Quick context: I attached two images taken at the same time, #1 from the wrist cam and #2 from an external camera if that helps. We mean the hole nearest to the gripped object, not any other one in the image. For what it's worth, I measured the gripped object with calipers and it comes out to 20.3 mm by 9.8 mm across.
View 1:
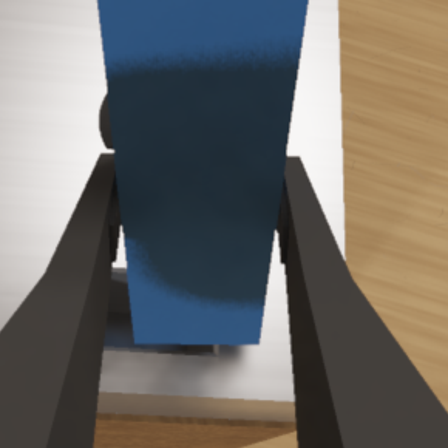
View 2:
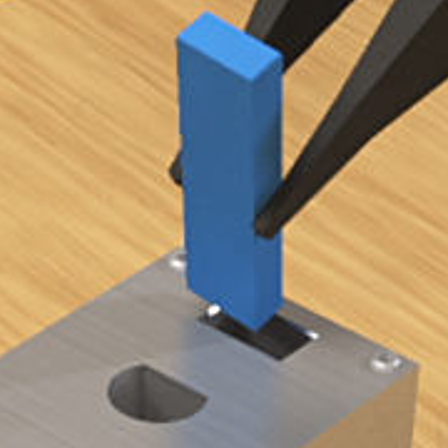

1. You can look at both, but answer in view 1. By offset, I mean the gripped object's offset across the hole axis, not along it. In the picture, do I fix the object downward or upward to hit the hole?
Fix it upward in the picture.
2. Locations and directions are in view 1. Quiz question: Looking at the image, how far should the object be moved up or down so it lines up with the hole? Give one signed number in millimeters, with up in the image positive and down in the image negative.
+2 mm
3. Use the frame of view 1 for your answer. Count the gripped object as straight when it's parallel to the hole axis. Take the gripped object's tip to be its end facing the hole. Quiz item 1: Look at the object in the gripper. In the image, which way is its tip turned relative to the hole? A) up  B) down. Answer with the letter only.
B
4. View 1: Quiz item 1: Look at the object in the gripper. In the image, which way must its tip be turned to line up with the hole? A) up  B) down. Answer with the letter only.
A
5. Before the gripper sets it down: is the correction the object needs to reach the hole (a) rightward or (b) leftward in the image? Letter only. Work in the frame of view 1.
b
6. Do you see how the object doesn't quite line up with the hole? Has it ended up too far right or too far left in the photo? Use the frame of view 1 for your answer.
It's ended up too far right.
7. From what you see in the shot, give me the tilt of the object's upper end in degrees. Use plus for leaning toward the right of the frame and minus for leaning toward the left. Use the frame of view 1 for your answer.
-7°
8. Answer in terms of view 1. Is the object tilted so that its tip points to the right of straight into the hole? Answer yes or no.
yes
